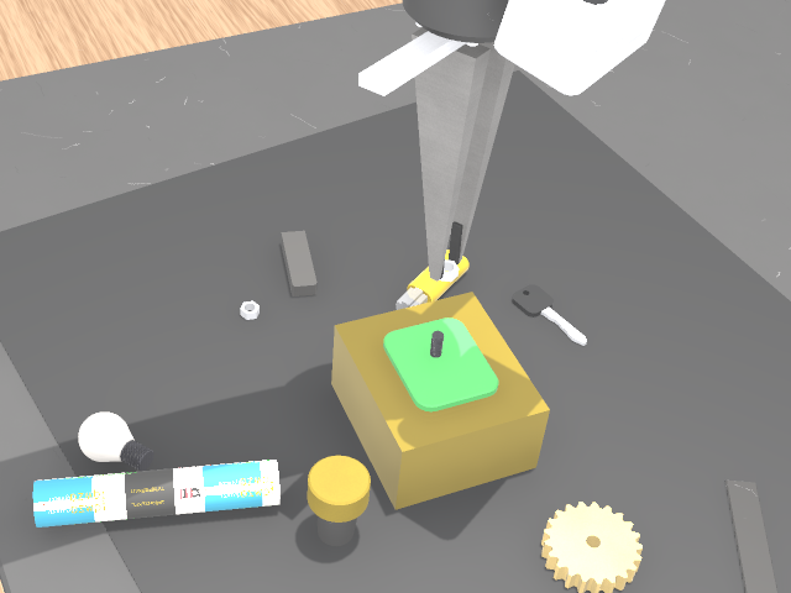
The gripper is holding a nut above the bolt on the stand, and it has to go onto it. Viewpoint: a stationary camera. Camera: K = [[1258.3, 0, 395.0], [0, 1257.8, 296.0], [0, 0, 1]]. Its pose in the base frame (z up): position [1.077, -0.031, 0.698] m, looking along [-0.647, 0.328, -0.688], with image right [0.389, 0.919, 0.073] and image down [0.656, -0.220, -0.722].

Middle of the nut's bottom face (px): [446, 274]
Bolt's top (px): [438, 334]
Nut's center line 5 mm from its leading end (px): [447, 267]
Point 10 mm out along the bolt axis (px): [440, 320]
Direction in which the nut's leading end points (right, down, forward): [-0.07, 0.72, 0.69]
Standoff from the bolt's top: 40.1 mm
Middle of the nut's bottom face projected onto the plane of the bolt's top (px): [438, 334]
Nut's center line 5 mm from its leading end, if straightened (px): [447, 267]
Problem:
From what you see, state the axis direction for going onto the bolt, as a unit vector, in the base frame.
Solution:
[0.00, 0.00, -1.00]
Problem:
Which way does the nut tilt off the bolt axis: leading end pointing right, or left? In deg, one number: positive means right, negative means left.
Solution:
0
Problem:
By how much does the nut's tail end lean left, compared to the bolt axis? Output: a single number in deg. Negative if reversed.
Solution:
0
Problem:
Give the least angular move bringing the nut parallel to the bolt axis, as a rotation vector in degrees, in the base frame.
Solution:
[0, 0, 0]
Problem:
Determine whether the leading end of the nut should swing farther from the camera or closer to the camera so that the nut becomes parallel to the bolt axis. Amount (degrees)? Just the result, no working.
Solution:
0°
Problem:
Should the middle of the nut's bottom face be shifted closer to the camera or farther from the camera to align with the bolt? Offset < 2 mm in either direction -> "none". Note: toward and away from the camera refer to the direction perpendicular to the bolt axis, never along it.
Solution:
none
